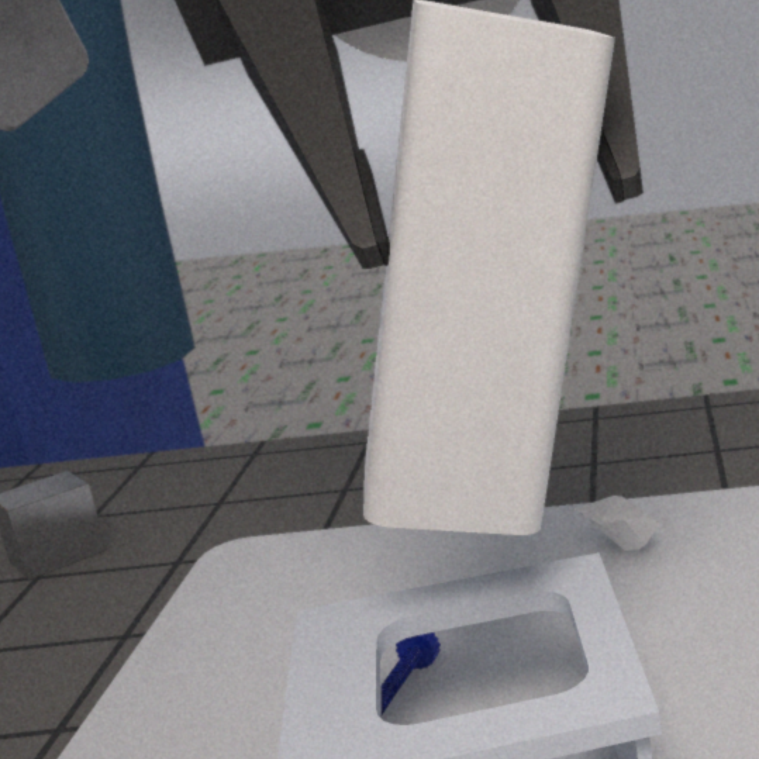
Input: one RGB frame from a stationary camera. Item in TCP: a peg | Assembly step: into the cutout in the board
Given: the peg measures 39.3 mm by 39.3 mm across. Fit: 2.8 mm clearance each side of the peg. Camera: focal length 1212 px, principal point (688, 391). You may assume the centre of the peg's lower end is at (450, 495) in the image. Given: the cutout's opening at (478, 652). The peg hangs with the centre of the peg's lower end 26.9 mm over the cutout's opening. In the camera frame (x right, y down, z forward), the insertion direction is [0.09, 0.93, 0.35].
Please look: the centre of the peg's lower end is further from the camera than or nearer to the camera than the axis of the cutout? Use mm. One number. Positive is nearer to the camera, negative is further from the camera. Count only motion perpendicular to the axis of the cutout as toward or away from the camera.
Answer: -26.7

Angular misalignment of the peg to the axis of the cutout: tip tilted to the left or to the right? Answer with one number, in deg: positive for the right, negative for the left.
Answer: -15.4

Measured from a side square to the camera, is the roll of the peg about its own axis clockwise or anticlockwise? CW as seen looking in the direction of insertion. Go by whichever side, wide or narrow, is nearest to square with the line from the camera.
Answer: anticlockwise

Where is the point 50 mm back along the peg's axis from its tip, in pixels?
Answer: (476, 289)

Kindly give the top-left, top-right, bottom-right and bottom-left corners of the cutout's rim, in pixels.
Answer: (376, 622), (564, 585), (594, 686), (375, 732)

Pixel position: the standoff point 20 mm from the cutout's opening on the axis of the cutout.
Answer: (465, 573)

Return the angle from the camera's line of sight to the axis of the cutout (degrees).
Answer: 59.1°

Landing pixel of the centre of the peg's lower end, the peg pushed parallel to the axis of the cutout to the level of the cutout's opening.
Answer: (468, 596)

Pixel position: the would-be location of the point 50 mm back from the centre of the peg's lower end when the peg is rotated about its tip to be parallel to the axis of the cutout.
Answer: (414, 289)
